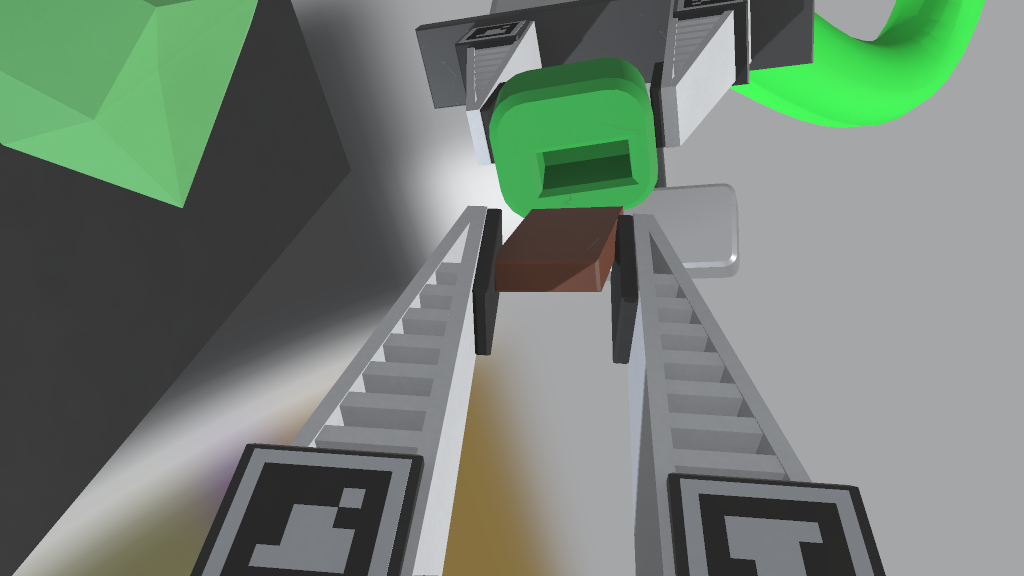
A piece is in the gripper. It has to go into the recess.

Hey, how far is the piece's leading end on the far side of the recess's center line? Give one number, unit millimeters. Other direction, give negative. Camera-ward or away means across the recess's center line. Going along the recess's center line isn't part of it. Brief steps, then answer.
Tip at (578, 220), recess at (584, 167)
Gap along the axis ≈ 27.8 mm
Pushed straight in, it lands at (578, 156)
Its miss has a component of 11.6 px closer to the camera
Scale that way ≈ 4.91 px/mm
Offset = 11.6 / 4.91 = 2.4 mm
Final answer: -2.4

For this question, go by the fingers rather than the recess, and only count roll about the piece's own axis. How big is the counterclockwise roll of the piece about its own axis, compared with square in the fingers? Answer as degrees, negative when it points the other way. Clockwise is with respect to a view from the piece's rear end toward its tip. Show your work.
Across its tip, its midline runs from (536, 222) to (621, 219)
Square in the fingers, that would run from (536, 215) to (621, 226)
So it's rolled about 9° counterclockwise
Final answer: 9

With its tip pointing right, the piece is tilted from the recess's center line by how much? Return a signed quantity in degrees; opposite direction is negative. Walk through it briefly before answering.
Tip at (578, 220)
20 mm back along its center line: (549, 269)
If it were straight, that would be at (578, 286)
The difference has a component of 28.9 px left
At about 7.4 px/mm, that's 28.9 / 7.4 = 3.9 mm
Its rear end leans asin(3.9 / 20) = 11° that way, so its tip points right
Final answer: 11

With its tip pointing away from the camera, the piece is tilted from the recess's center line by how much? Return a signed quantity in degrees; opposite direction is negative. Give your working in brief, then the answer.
Tip at (578, 220)
20 mm back along its center line: (549, 269)
If it were straight, that would be at (578, 286)
The difference has a component of 16.0 px closer to the camera
At about 6.34 px/mm, that's 16.0 / 6.34 = 2.5 mm
Its rear end leans asin(2.5 / 20) = 7° that way, so its tip points farther from the camera
Final answer: 7
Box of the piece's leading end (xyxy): [535, 208, 622, 233]
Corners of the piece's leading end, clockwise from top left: (535, 210), (620, 208), (622, 231), (537, 233)
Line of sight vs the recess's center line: 22°
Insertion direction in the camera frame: [0.08, -0.52, 0.85]
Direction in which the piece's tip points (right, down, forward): [0.28, -0.40, 0.87]
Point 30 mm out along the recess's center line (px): (586, 240)
